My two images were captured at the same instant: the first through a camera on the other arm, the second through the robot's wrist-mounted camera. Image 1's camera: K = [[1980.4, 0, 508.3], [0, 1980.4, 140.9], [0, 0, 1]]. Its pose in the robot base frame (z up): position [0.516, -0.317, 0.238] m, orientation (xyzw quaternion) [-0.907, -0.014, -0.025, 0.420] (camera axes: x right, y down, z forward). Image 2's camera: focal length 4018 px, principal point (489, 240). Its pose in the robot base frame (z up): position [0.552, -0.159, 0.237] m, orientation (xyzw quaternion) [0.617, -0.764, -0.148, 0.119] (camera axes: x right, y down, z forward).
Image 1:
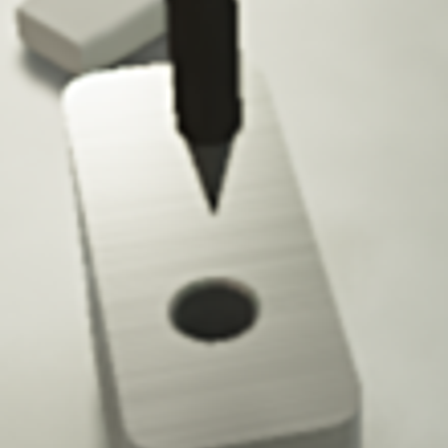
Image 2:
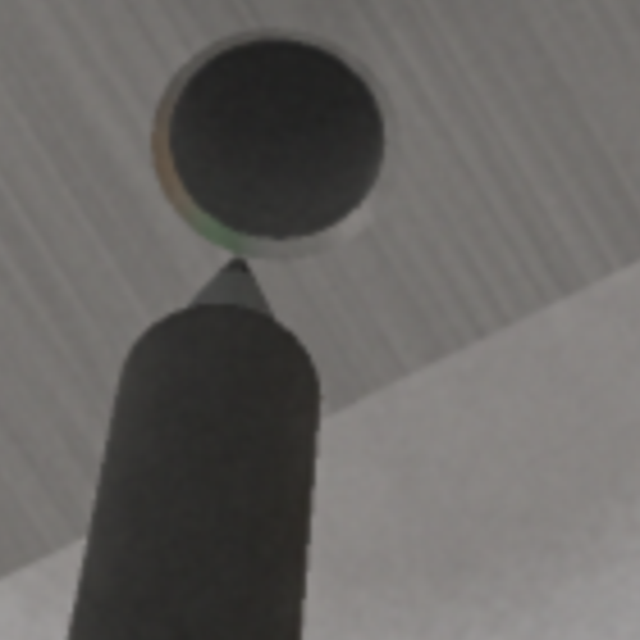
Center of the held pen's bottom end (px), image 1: (213, 213)
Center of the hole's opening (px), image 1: (214, 309)
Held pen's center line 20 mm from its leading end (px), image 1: (206, 89)
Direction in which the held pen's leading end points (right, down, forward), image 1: [-0.05, 0.76, 0.65]
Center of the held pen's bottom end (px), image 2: (237, 265)
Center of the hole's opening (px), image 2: (276, 145)
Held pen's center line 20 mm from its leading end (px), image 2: (211, 450)
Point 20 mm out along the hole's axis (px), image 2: (254, 302)
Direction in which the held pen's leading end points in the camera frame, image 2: [-0.01, -0.37, 0.93]
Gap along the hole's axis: 16 mm
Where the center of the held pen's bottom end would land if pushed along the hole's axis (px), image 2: (256, 140)
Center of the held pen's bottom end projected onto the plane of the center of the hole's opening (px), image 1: (218, 304)

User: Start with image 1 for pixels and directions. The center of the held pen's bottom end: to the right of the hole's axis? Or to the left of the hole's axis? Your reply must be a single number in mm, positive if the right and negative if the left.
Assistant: 1

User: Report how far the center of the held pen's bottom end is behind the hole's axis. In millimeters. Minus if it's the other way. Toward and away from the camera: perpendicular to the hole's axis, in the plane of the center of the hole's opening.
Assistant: 1

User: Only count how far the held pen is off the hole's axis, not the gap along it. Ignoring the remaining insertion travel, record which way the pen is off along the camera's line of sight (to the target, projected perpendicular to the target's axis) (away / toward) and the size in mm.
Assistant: Away, 1 mm
